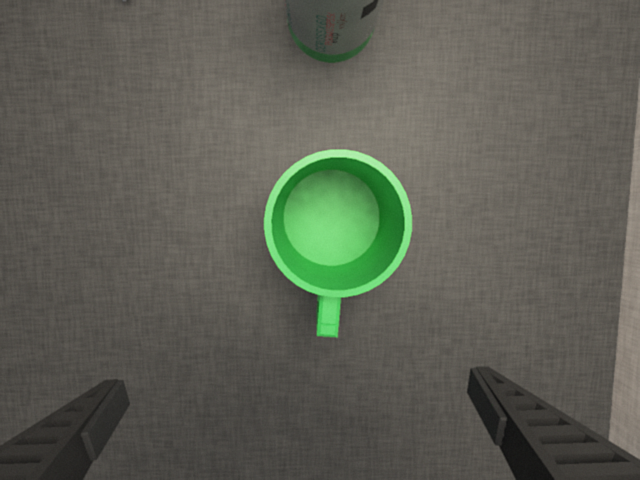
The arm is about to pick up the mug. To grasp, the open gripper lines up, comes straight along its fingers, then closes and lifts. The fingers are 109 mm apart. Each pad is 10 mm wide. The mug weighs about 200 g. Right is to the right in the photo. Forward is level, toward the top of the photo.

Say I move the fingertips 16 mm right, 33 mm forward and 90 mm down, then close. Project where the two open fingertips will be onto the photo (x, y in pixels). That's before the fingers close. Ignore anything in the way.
(237, 250) and (431, 244)

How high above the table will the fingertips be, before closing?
71 mm

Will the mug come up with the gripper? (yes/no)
yes

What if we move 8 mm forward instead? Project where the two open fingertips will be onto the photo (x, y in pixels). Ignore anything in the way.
(126, 367) and (468, 356)

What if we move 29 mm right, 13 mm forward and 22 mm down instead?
(234, 326) and (522, 317)

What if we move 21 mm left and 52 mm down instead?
(139, 333) and (375, 325)
